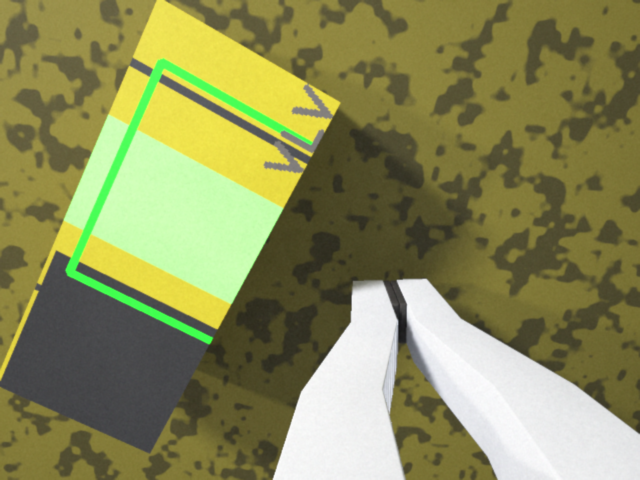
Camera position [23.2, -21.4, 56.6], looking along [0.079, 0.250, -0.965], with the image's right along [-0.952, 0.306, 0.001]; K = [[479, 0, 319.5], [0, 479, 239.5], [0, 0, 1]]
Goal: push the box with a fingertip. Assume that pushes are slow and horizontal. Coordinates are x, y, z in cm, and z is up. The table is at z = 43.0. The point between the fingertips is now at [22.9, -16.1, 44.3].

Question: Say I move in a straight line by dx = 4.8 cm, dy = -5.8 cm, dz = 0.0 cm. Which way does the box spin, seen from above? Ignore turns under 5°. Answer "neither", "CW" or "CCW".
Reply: CCW

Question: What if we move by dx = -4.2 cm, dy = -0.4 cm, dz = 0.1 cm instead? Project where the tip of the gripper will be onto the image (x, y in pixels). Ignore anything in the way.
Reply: [540, 239]

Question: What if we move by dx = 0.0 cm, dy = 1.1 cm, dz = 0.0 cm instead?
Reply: [400, 333]

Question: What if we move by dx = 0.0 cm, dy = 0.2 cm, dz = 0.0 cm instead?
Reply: [392, 306]
